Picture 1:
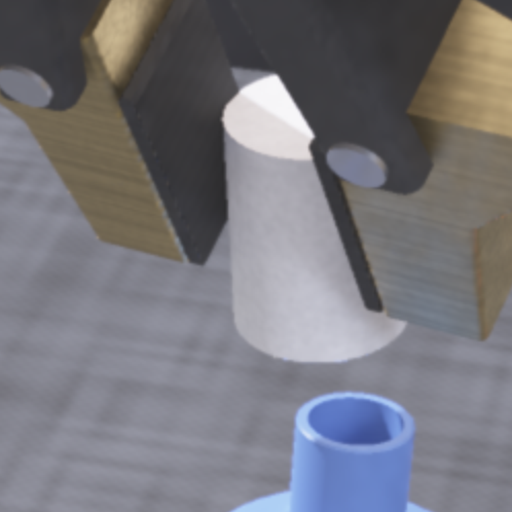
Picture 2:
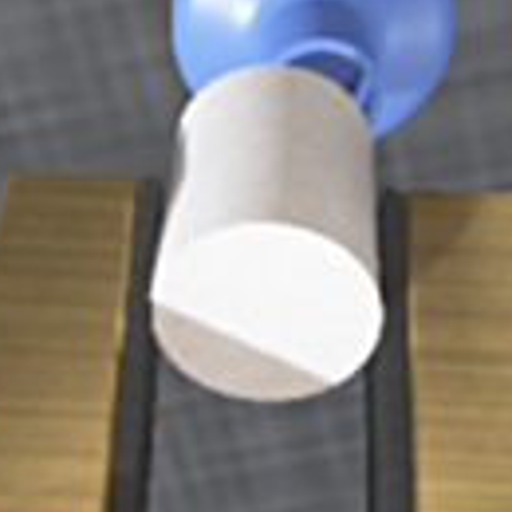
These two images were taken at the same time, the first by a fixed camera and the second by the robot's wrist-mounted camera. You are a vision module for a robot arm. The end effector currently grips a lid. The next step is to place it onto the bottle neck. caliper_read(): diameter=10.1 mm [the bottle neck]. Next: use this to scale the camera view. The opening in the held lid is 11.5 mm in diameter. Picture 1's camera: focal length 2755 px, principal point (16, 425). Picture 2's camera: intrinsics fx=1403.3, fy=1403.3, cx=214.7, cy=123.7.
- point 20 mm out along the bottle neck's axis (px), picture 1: (374, 209)
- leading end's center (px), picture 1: (321, 316)
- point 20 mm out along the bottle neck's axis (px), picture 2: (334, 217)
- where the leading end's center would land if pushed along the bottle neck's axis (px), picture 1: (313, 409)
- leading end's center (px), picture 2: (274, 146)
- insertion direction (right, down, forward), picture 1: [-0.02, 0.86, 0.50]
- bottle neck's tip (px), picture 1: (355, 421)

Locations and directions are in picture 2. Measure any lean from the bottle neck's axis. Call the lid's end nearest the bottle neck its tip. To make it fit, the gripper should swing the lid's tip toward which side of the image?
Left
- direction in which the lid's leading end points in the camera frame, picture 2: [0.07, -0.54, 0.84]
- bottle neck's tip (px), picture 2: (320, 96)
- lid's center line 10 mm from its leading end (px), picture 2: (269, 226)

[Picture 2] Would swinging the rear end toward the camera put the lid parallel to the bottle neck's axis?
yes

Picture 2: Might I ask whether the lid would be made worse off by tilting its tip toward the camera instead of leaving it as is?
Yes
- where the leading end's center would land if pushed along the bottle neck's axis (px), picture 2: (272, 97)
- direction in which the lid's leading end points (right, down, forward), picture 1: [0.09, 0.81, 0.57]
